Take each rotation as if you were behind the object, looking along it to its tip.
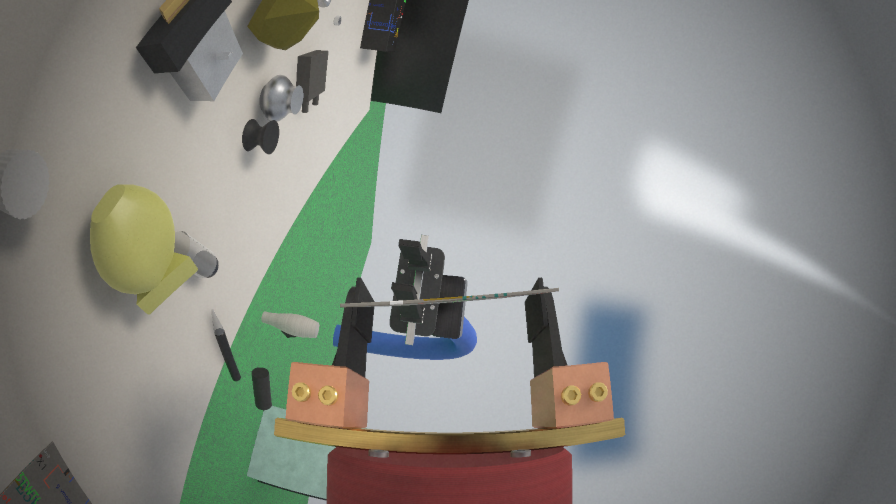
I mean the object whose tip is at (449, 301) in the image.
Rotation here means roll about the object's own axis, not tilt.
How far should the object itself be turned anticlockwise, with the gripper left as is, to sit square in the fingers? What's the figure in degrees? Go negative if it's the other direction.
-4
